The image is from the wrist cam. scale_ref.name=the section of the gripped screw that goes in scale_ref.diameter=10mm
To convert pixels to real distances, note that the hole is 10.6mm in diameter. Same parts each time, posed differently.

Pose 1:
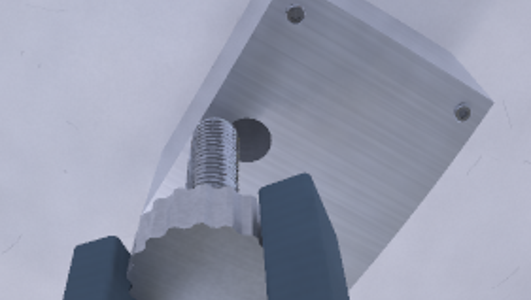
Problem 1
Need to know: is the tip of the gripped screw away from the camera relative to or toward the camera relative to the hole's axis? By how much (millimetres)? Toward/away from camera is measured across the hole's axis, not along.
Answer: Toward, 1 mm
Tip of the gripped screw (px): (215, 137)
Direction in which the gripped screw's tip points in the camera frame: [0.13, -0.40, 0.91]

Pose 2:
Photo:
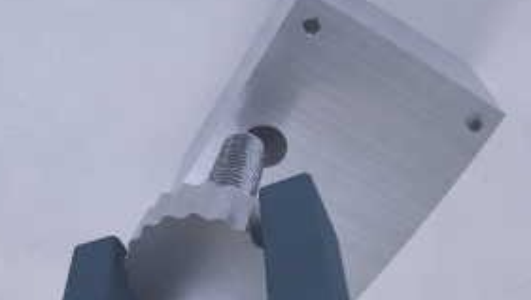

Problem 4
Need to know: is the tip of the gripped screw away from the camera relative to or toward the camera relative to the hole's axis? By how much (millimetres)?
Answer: Toward, 1 mm
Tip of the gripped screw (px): (243, 152)
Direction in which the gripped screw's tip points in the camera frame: [0.29, -0.31, 0.91]

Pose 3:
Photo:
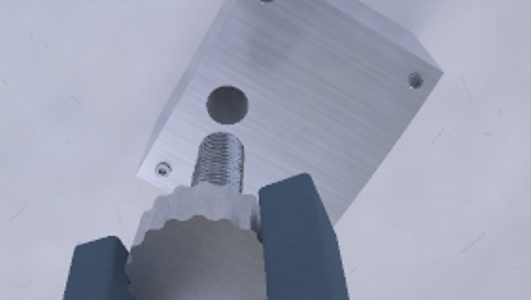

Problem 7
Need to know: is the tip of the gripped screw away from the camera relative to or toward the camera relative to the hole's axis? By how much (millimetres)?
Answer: 0 mm
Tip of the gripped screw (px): (221, 151)
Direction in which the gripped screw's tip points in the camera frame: [0.17, -0.32, 0.93]

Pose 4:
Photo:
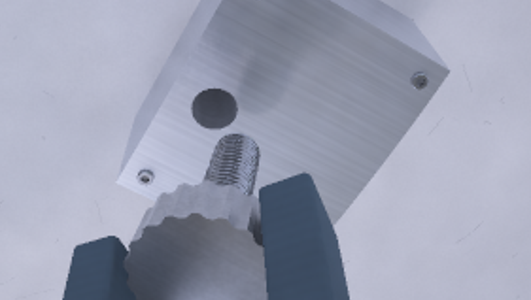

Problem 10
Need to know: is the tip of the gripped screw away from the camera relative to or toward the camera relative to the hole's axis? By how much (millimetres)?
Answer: Away, 4 mm
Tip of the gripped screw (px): (237, 152)
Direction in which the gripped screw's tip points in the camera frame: [0.26, -0.31, 0.92]

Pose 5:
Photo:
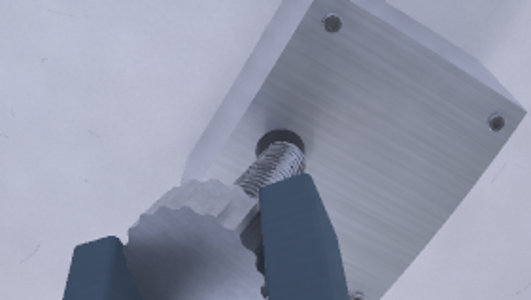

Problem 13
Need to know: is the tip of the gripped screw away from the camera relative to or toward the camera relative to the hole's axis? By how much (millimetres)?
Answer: Away, 1 mm
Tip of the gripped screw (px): (284, 162)
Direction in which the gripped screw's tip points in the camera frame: [0.50, -0.25, 0.83]

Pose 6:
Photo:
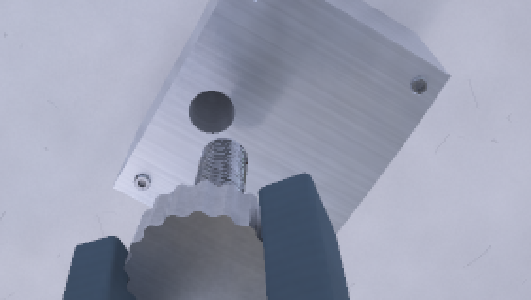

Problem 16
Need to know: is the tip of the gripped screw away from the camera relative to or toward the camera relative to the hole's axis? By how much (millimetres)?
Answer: Away, 5 mm
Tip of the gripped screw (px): (224, 157)
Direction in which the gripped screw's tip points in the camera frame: [0.19, -0.28, 0.94]

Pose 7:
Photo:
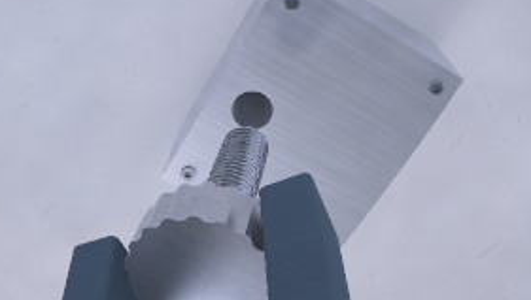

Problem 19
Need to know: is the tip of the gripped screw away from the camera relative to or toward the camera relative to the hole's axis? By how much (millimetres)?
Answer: Toward, 4 mm
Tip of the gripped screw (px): (245, 146)
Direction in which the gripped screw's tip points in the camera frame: [0.30, -0.35, 0.89]

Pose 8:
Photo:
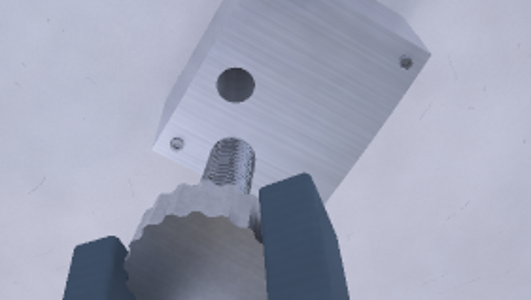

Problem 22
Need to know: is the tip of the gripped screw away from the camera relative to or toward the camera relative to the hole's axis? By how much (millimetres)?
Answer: Toward, 2 mm
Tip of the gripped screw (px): (232, 157)
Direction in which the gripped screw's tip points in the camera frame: [0.24, -0.28, 0.93]
